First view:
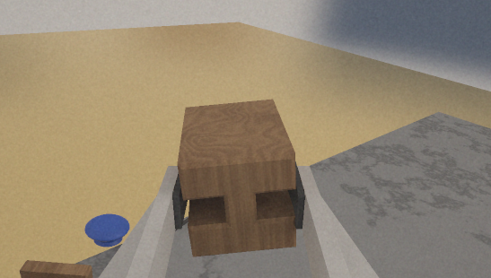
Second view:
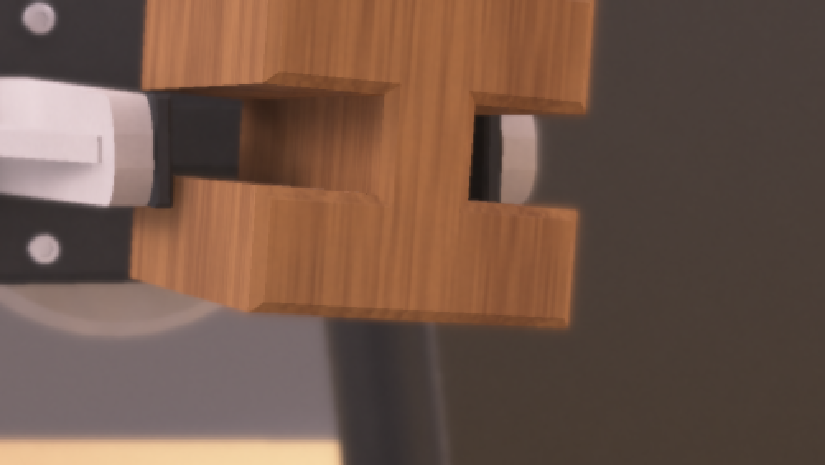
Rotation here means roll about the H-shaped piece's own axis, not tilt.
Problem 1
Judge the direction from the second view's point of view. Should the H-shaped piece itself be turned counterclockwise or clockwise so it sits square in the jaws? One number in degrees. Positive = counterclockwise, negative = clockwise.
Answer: 4.4
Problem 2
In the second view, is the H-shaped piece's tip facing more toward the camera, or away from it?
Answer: toward
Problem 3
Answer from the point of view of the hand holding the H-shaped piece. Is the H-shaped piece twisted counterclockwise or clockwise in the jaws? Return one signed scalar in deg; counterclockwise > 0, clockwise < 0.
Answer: 4.4
